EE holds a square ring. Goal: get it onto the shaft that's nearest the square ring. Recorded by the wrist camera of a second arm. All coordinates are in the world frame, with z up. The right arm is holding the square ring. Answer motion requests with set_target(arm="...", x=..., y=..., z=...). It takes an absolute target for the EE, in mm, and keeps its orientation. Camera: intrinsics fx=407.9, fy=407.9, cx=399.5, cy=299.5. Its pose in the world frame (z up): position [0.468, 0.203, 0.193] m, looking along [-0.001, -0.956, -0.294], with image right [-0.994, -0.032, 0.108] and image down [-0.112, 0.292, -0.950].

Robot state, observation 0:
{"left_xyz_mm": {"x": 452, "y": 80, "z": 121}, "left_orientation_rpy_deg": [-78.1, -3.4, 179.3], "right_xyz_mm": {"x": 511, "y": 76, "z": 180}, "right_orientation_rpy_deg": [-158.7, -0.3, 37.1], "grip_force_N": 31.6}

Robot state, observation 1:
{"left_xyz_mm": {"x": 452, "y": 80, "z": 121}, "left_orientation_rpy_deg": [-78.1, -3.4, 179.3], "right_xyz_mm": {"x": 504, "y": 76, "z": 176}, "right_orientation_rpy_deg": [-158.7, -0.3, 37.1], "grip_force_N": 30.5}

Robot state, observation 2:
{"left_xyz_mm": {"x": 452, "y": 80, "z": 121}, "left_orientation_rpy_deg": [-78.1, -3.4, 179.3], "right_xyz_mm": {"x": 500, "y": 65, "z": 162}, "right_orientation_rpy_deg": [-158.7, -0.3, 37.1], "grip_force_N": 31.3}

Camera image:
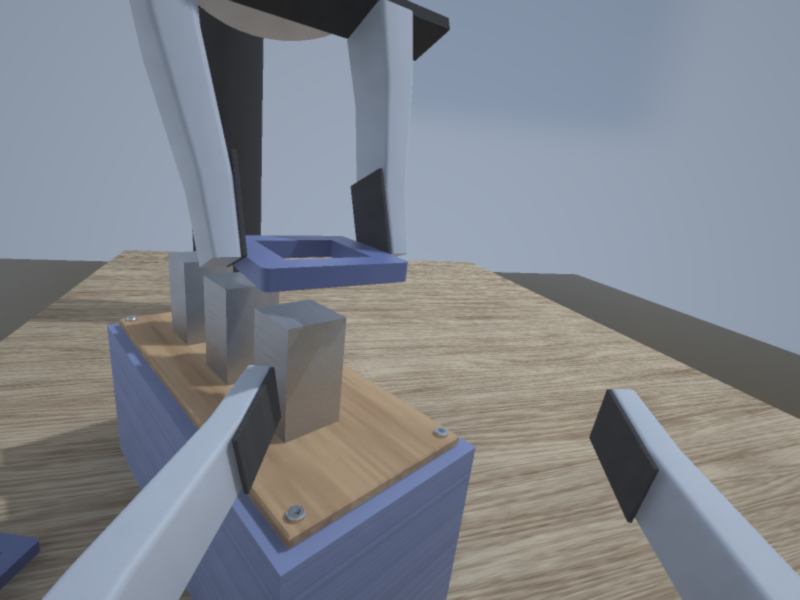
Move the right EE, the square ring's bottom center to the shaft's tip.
set_target(arm="right", x=505, y=57, z=142)
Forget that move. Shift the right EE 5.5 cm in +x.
set_target(arm="right", x=555, y=65, z=162)
